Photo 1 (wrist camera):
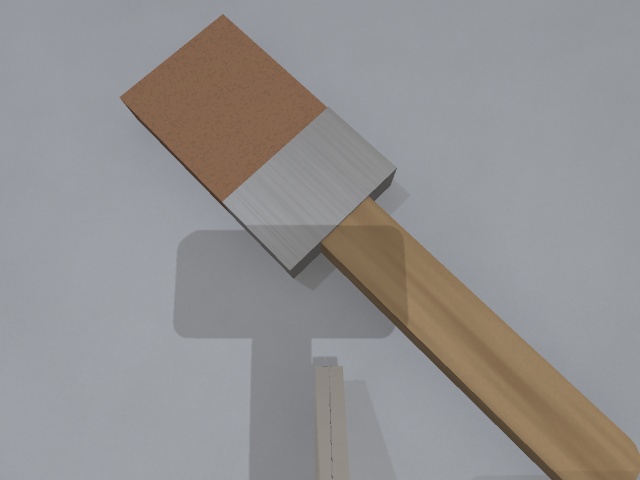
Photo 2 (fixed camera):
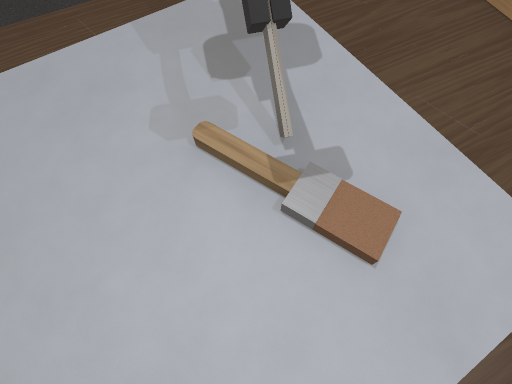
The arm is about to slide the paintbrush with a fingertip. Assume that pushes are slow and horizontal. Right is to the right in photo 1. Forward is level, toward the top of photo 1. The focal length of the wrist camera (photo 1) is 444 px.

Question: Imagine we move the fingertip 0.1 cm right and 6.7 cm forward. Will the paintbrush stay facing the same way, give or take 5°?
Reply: Yes
